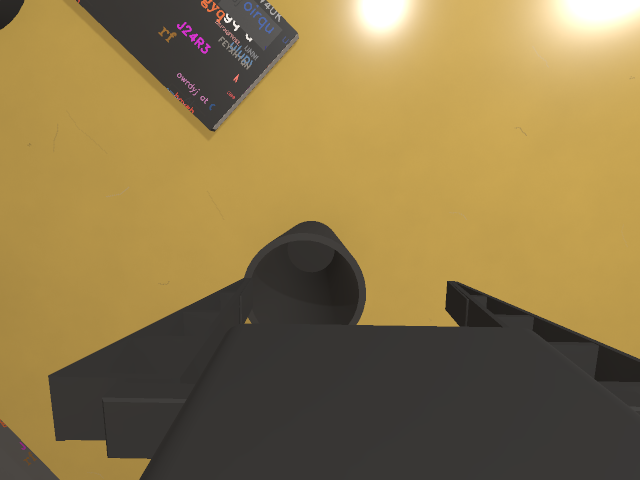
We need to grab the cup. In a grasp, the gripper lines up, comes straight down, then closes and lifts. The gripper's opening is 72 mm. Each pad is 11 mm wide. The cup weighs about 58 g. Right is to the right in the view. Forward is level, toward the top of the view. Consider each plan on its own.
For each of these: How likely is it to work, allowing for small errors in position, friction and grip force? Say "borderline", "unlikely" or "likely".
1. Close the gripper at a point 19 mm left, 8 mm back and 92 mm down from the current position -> likely
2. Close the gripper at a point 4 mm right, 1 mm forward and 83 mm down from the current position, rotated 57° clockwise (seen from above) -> unlikely
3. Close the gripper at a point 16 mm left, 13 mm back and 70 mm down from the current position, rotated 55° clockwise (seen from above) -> likely
